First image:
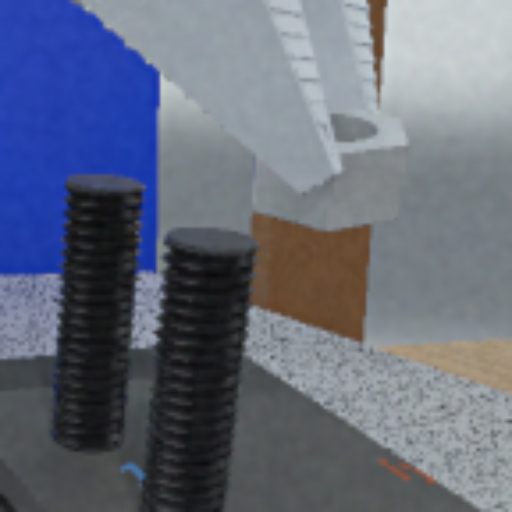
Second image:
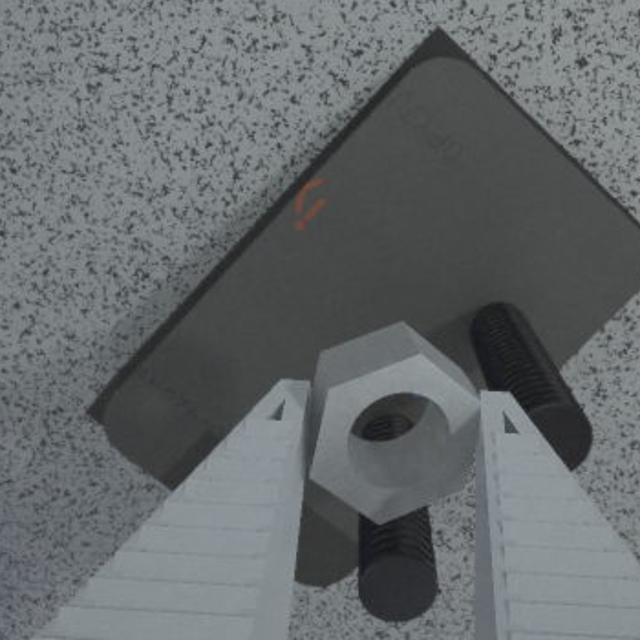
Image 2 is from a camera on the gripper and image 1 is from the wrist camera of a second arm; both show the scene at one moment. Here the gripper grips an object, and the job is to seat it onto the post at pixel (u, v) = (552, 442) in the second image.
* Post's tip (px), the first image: x=212, y=237
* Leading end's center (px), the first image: x=322, y=201
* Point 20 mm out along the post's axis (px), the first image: x=226, y=109
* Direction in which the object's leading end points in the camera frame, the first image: [-0.04, 0.82, 0.57]
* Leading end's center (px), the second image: x=383, y=399
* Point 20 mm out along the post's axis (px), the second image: x=587, y=514
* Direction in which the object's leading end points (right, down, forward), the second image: [-0.21, -0.21, 0.96]
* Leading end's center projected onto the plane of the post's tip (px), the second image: x=383, y=392
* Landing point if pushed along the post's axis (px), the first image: x=320, y=214

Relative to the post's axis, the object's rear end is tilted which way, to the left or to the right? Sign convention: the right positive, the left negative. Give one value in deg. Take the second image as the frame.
9

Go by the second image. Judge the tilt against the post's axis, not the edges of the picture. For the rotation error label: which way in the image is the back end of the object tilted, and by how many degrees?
Right, 9°

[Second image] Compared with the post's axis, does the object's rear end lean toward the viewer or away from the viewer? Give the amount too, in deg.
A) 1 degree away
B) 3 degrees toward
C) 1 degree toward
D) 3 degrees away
D

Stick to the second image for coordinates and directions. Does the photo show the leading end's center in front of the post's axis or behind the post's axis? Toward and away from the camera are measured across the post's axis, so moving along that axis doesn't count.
In front

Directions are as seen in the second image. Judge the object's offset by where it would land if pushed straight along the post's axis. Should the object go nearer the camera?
No

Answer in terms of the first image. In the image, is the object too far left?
No

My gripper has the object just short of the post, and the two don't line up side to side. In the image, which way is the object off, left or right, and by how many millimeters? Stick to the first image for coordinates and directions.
Right, 17.9 mm

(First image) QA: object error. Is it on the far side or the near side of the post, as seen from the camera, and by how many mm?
Far side, 27.9 mm

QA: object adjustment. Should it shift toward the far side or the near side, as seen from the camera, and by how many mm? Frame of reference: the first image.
Near side, 27.9 mm
